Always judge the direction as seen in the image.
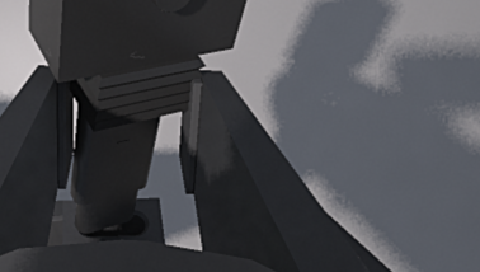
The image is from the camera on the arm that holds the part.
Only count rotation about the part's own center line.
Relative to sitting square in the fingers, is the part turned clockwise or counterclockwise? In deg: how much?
26° counterclockwise
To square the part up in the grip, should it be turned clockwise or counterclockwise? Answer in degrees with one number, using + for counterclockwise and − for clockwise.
-26
